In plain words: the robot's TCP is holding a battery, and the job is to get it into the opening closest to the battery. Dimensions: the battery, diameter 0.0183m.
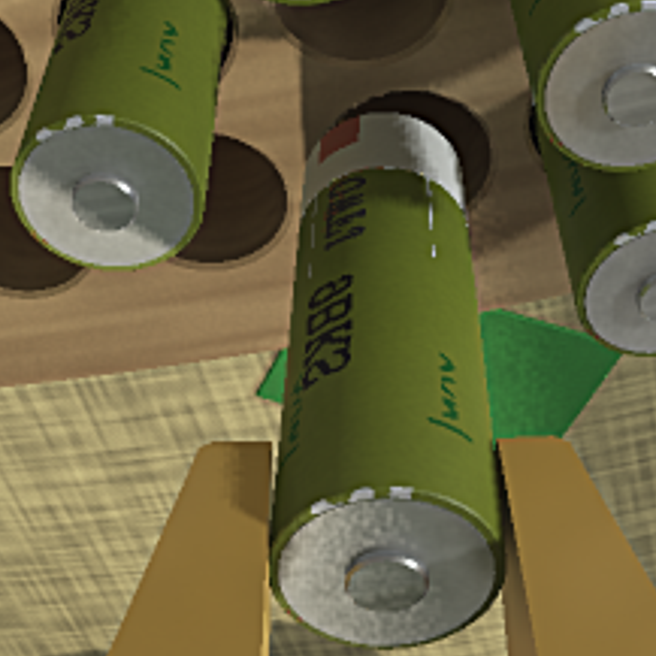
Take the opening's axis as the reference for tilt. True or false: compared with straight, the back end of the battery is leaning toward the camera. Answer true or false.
true
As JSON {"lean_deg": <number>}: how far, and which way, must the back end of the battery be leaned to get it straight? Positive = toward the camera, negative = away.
{"lean_deg": -7}
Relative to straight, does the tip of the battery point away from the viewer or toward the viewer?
away
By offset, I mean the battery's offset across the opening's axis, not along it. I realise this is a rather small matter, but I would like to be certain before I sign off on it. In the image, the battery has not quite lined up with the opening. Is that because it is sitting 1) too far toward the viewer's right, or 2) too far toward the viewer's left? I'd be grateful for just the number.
2
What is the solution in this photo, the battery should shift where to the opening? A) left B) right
B
